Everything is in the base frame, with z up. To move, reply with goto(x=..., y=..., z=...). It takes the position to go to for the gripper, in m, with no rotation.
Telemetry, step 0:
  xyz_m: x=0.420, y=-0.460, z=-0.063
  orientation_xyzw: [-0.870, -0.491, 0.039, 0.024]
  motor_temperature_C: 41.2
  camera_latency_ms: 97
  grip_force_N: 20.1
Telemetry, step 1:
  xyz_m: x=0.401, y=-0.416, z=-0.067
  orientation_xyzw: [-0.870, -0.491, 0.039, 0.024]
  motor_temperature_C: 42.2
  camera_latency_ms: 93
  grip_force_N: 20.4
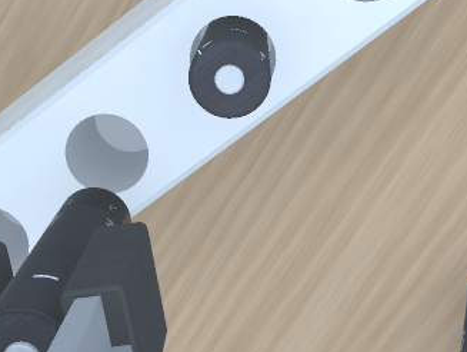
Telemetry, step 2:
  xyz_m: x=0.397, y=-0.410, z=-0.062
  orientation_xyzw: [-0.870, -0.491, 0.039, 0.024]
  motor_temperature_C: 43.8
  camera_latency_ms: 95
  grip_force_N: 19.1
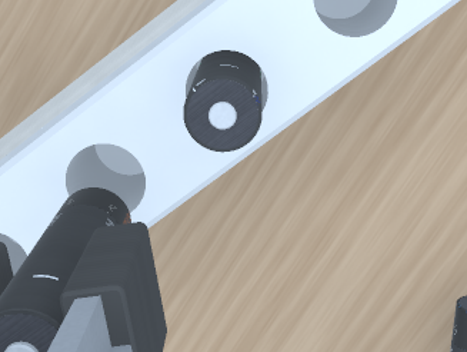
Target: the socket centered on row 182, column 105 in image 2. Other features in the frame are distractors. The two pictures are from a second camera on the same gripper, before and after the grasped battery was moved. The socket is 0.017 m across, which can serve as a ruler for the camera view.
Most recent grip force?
19.1 N
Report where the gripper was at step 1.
x=0.401, y=-0.416, z=-0.067
